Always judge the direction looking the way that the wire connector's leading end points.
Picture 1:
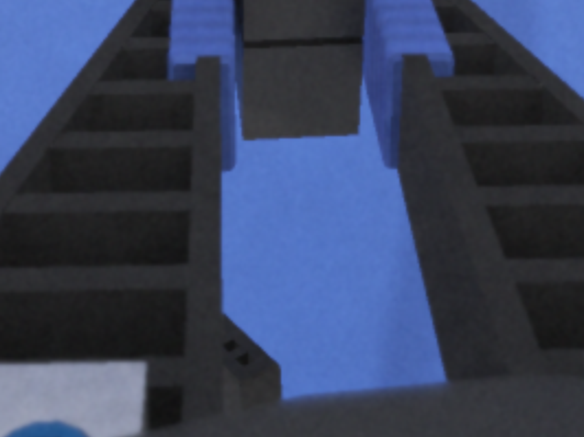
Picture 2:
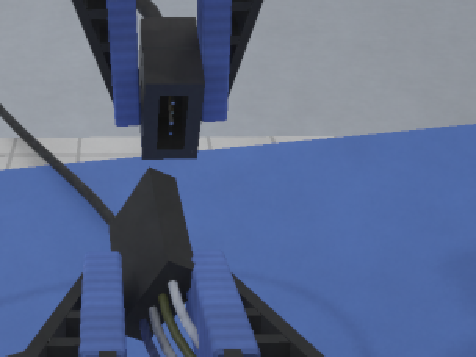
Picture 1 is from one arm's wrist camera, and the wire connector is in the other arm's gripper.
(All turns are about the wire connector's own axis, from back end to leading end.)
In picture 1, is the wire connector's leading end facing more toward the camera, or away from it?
toward
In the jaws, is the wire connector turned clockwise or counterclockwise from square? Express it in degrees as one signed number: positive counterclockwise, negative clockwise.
-28.7
